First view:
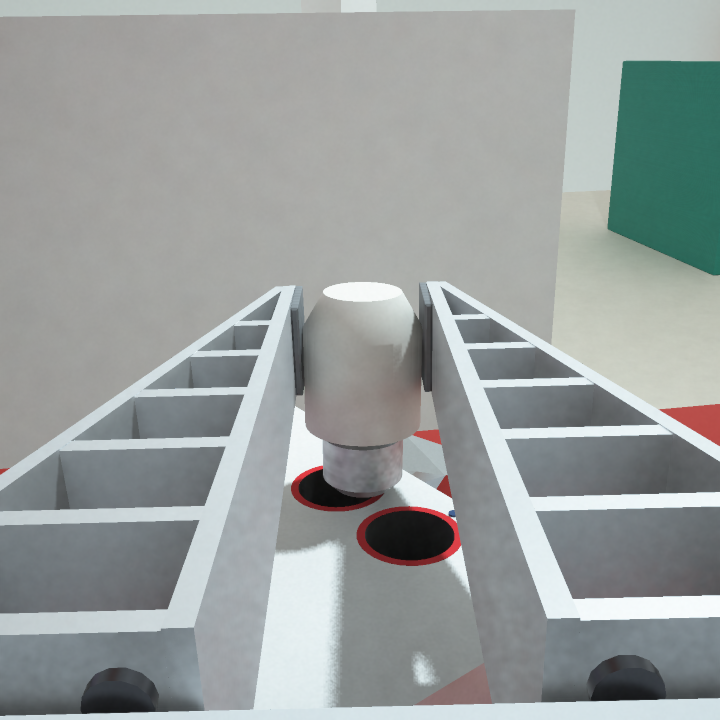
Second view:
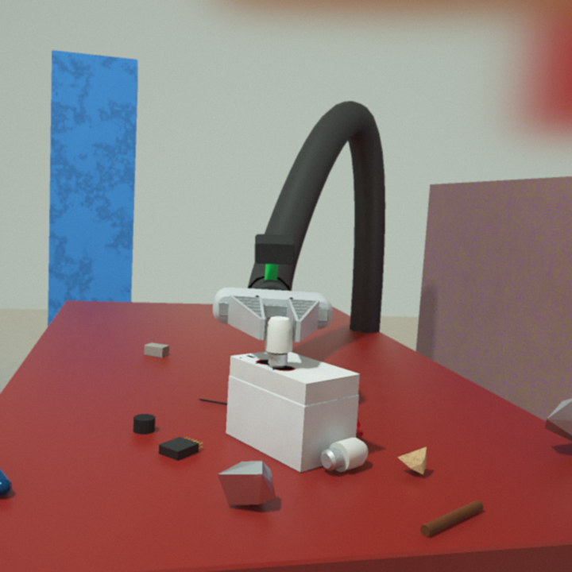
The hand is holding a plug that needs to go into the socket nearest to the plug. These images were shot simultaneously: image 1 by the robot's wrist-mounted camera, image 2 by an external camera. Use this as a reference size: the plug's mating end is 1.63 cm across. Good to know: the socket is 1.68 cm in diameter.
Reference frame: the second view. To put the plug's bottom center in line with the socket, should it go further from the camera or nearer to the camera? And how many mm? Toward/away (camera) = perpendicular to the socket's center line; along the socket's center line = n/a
nearer, 1.2 mm

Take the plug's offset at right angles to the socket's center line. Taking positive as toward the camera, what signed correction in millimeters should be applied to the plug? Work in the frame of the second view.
+1.2 mm

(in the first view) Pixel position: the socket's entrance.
[338, 486]

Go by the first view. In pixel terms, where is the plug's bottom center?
[362, 484]

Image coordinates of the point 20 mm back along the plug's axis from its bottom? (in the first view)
[362, 393]

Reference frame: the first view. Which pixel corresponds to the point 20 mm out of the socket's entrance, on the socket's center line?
[335, 398]

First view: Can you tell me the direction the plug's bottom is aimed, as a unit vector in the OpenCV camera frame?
[0.00, 0.94, 0.33]

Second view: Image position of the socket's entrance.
[283, 368]

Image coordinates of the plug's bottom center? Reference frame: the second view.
[277, 366]

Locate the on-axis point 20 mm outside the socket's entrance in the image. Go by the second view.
[285, 344]

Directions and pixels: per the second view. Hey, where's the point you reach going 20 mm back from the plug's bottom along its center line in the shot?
[278, 342]

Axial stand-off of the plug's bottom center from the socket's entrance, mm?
1.3 mm

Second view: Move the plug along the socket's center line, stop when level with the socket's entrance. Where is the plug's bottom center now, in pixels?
[277, 367]

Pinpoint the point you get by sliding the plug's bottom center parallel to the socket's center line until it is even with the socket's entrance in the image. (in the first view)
[362, 489]
